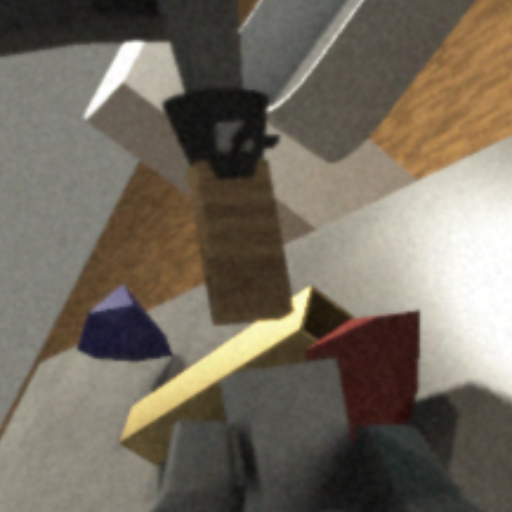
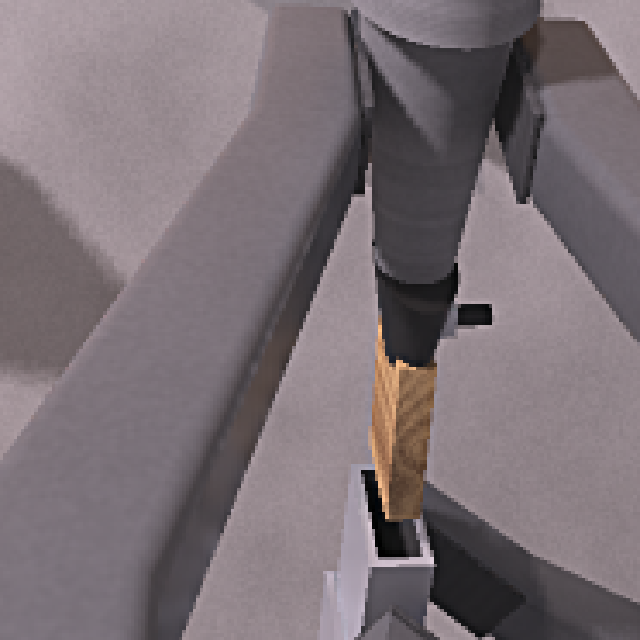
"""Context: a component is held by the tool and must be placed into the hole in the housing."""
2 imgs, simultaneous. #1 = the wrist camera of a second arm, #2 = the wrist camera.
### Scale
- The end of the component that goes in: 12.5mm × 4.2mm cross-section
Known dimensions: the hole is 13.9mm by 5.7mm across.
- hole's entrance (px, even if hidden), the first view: (277, 369)
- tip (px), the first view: (254, 319)
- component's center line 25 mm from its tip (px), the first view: (227, 166)
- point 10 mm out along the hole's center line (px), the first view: (266, 306)
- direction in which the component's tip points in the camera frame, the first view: [0.16, 0.98, -0.07]
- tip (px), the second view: (393, 481)
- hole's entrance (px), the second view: (391, 512)
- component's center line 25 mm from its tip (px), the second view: (408, 330)
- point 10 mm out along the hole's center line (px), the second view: (398, 459)
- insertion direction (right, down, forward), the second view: [-0.02, 0.85, 0.53]
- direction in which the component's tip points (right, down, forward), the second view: [0.01, 0.86, 0.52]
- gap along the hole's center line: 8 mm
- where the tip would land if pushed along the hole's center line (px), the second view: (387, 526)
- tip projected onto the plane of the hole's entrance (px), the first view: (263, 371)
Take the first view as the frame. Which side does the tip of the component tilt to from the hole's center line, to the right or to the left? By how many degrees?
0 degrees
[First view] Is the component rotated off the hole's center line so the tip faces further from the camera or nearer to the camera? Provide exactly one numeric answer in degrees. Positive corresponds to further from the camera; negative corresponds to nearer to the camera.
-2
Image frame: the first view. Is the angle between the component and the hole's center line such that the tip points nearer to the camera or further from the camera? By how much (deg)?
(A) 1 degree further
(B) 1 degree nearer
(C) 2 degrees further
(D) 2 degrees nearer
D
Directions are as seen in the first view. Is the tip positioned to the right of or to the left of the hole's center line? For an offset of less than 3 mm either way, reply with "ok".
ok
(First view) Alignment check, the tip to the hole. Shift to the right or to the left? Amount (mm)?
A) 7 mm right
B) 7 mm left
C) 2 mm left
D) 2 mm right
D
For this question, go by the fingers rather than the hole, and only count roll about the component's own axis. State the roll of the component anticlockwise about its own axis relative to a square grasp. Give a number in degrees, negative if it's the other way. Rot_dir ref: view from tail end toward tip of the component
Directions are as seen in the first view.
6
